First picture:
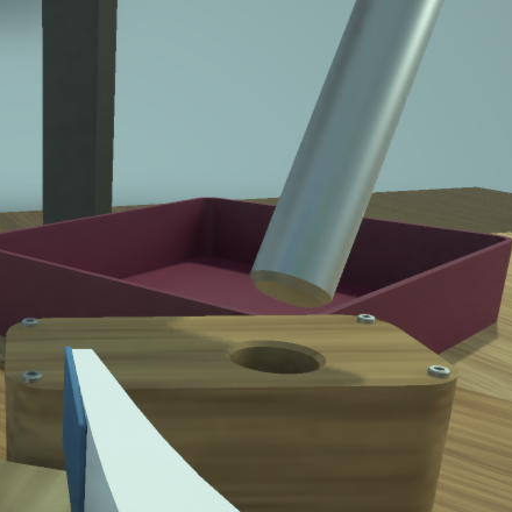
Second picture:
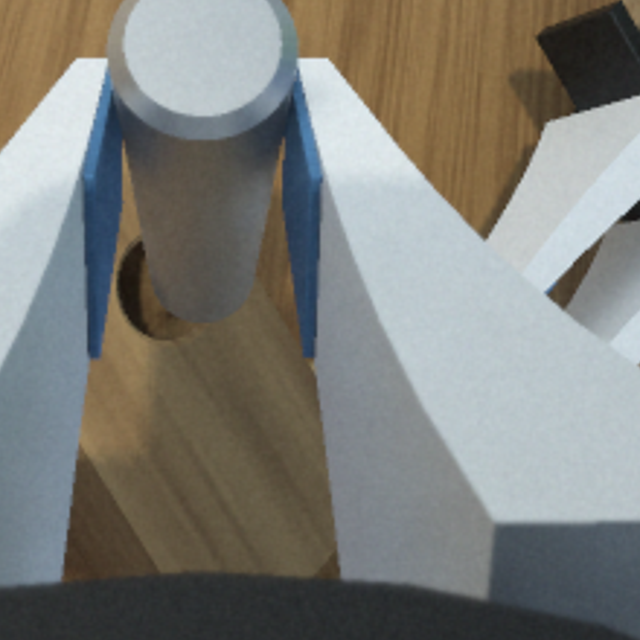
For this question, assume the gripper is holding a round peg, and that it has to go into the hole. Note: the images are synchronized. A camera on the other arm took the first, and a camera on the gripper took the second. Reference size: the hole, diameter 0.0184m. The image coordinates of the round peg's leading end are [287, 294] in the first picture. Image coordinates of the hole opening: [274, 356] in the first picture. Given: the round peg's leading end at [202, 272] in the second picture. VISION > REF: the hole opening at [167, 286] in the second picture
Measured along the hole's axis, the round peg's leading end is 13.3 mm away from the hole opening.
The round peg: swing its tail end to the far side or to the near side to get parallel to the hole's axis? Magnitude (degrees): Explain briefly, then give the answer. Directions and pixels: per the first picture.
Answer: If it were straight, the round peg would be seen about 75° from end-on
It's seen about 105° from end-on
Its tail end leans 105 - 75 = 30° to the far side, so its tip points to the near side
Answer: 30° to the near side
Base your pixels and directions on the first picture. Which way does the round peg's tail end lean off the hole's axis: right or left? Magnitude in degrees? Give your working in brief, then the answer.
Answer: Tip at [287, 294]
50 mm back along its center line: [369, 79]
If it were straight, that would be at [315, 34]
The difference has a component of 64.4 px right
At about 5.36 px/mm, that's 64.4 / 5.36 = 12.0 mm
Its tail end leans asin(12.0 / 50) = 14° that way, so its tip points left
Answer: 14° right
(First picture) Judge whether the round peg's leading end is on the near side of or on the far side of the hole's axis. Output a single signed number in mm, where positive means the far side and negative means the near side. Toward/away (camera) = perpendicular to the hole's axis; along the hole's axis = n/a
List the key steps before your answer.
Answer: The first picture: tip at [287, 294], hole at [274, 356]
The second picture: tip at [202, 272], hole at [167, 286]
Let g be the gap along the axis, d the offset away from the first picture's camera, and s the offset to the right in the first picture
s ≈ 1.3 mm
In the first picture it looks 12.9 mm out along the axis: 0.94 g + 0.33 d = 12.9
In the second picture it looks 6.0 mm out along the axis: 0.53 g - 0.84 d - 0.08 s = 6.0
Solving: g = 13.3 mm, d = 1.1 mm
Answer: 1.1
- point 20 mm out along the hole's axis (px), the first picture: [284, 263]
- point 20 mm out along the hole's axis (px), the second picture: [232, 273]
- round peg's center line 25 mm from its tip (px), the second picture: [202, 237]
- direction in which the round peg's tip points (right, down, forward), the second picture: [-0.02, 0.37, 0.93]
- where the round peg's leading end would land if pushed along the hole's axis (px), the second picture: [160, 281]
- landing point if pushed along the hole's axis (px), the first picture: [280, 354]
